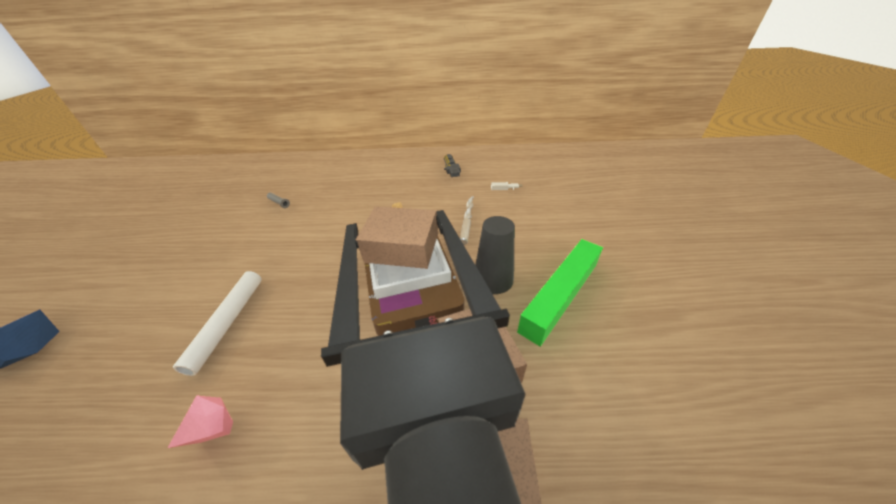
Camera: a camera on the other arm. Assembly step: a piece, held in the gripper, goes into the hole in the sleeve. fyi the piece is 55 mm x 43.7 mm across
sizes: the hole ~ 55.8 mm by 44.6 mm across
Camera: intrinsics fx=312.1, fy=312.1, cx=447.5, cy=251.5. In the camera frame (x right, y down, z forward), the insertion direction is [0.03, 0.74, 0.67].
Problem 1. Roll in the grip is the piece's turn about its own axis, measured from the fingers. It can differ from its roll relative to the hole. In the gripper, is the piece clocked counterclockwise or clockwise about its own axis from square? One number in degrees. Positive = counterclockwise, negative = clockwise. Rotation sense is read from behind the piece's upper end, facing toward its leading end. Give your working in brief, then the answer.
Across its leading end, its midline runs from (372, 245) to (433, 250)
Square in the fingers, that would run from (370, 254) to (433, 241)
So it's rolled about 24° clockwise
Answer: -24

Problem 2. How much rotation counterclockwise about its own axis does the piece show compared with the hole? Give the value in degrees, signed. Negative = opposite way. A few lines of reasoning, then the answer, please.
Across its leading end, its midline runs from (372, 245) to (433, 250)
Matched to the hole, that would run from (371, 255) to (433, 240)
So it's rolled about 26° clockwise
Answer: -26

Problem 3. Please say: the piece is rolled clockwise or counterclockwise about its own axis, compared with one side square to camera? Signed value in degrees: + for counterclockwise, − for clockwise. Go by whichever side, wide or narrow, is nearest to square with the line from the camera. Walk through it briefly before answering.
Across its leading end, its midline runs from (372, 245) to (433, 250)
Square to the camera, that would run from (370, 254) to (433, 241)
So it's rolled about 24° clockwise
Answer: -24

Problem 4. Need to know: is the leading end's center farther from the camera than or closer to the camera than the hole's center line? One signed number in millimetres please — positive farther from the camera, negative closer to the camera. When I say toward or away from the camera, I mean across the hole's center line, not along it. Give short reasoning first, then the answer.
Leading end at (402, 247), hole at (407, 259)
Gap along the axis ≈ 11.8 mm
Pushed straight in, it lands at (404, 257)
Its miss has a component of 2.3 px farther from the camera
Scale that way ≈ 0.75 px/mm
Offset = 2.3 / 0.75 = 3.1 mm
Answer: 3.1
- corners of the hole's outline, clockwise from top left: (372, 250), (431, 238), (444, 269), (378, 284)
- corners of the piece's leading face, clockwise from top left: (380, 229), (438, 233), (427, 269), (363, 262)
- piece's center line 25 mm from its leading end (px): (397, 225)
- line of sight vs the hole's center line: 48°
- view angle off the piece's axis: 47°
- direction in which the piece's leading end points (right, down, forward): [0.05, 0.71, 0.70]
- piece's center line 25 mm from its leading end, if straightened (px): (398, 224)
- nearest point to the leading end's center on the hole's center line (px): (405, 249)
